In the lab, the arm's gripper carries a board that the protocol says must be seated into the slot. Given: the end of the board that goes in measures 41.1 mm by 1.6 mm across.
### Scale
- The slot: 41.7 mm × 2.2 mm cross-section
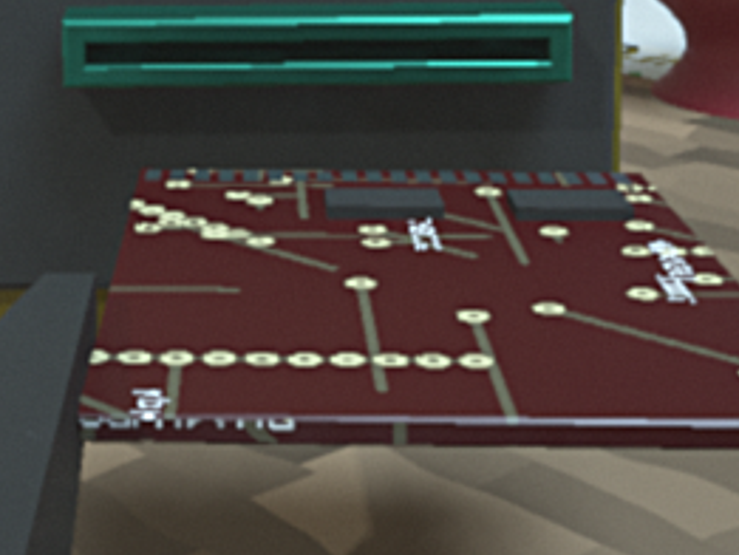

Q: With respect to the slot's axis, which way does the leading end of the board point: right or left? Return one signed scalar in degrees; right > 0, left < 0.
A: 2
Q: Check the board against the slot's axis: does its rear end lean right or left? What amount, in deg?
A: Left, 2 degrees
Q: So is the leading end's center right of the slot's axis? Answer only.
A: Yes
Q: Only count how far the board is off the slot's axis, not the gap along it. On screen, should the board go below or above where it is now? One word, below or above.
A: above
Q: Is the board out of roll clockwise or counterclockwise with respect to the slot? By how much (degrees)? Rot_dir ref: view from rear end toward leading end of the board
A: Clockwise, 1 degree
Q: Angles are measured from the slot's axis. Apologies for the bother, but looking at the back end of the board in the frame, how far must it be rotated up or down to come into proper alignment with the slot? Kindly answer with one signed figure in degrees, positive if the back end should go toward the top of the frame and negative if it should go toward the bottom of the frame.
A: -2°
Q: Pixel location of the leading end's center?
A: (389,179)
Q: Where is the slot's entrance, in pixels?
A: (317,52)
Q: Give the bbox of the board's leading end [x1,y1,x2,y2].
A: [143, 168, 637, 191]
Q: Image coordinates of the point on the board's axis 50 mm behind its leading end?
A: (457,399)
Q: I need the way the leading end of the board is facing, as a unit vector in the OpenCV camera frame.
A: [0.03, -0.10, 0.99]
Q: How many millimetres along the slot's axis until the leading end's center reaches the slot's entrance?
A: Hard to tell when looking along the axis: probably 1 to 18 mm. A side view would settle it.
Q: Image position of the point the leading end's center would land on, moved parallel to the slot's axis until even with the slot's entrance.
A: (373,138)
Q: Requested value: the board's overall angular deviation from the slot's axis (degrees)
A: 3 degrees
